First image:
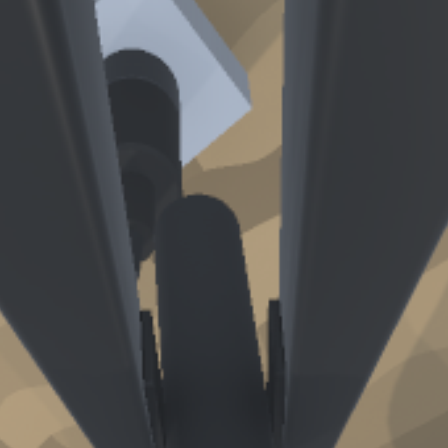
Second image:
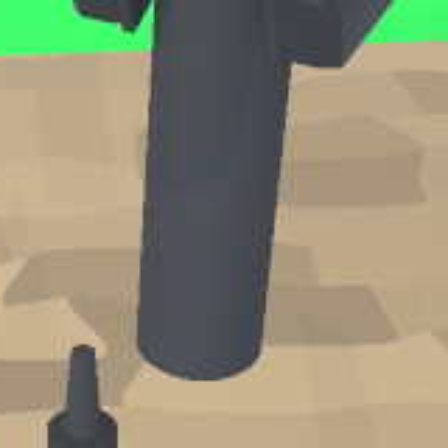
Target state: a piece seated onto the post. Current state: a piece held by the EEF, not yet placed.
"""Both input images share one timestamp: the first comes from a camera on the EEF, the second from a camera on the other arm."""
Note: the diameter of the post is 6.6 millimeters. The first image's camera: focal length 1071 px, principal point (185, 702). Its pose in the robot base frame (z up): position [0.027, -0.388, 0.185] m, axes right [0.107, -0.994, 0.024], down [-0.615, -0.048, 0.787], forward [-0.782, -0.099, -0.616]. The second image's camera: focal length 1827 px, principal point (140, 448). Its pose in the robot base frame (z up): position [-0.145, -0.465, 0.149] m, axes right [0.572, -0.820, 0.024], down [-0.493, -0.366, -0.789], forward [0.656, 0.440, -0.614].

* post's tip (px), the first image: (131, 276)
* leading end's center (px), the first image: (196, 235)
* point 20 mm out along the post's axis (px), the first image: (129, 373)
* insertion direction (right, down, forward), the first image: [-0.02, -0.79, 0.62]
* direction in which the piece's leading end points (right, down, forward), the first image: [-0.05, -0.79, 0.61]
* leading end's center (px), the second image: (198, 345)
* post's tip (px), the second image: (83, 351)
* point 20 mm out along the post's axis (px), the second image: (84, 134)
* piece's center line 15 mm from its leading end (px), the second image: (211, 188)
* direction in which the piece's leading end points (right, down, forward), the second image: [-0.05, 0.78, 0.63]
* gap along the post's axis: 0.3 mm
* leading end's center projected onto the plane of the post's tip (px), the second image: (198, 348)
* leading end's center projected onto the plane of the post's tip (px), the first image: (196, 234)
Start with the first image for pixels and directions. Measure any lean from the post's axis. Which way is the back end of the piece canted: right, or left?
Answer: It's canted right.
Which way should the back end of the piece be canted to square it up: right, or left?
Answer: It should be canted left.
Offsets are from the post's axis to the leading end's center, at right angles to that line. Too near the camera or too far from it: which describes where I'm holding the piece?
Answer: Too near the camera.
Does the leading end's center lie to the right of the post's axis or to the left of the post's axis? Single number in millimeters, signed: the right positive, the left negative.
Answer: 8.1
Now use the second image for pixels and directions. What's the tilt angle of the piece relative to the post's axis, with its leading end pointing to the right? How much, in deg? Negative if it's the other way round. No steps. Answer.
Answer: -1
